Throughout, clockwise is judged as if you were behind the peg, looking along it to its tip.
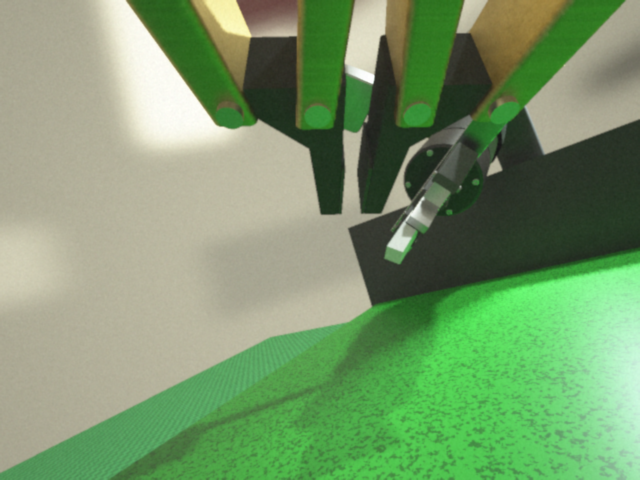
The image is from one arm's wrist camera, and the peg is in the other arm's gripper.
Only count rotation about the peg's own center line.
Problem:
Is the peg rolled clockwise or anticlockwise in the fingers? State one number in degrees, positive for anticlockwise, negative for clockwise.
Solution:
-20
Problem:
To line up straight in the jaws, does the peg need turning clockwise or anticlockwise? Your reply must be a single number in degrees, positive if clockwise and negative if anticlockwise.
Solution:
-20
